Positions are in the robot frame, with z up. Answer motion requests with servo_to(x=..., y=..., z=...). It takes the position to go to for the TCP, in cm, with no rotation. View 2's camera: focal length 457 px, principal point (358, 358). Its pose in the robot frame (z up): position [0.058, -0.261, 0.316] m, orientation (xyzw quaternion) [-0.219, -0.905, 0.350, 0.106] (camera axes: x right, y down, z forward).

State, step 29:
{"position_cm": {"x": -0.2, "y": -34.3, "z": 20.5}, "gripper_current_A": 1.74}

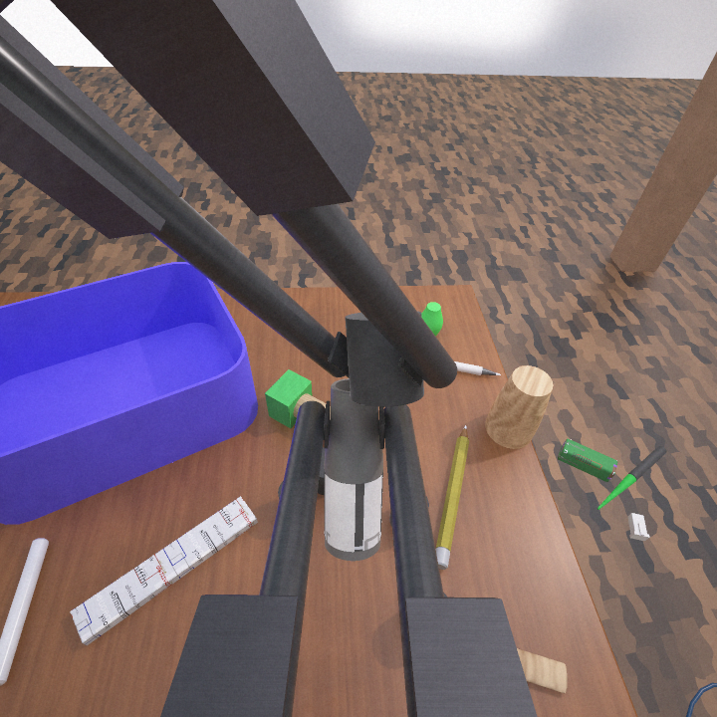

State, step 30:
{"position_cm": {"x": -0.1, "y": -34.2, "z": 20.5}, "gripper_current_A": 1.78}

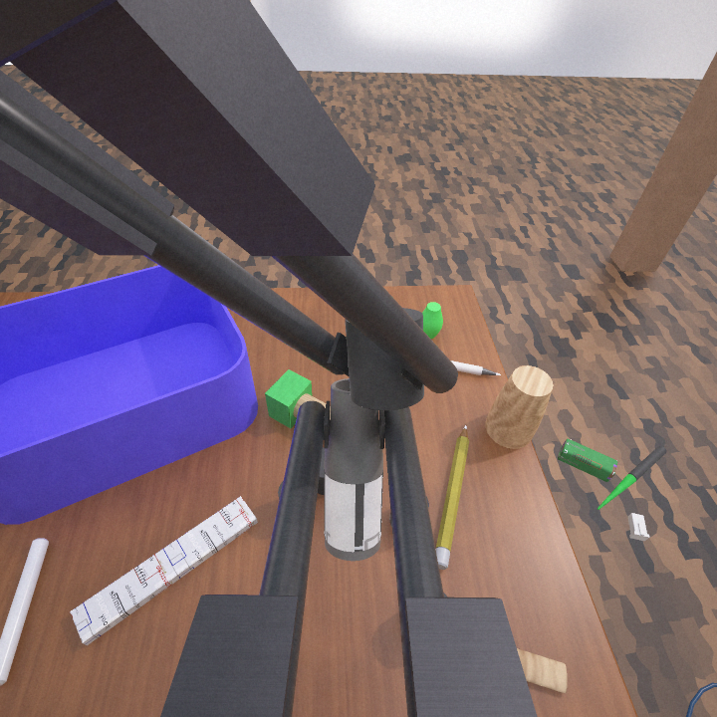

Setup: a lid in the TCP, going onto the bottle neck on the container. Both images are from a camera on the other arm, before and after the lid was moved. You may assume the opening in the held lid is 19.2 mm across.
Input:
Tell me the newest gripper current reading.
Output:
1.78 A
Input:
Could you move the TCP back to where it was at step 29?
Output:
servo_to(x=-0.2, y=-34.3, z=20.5)
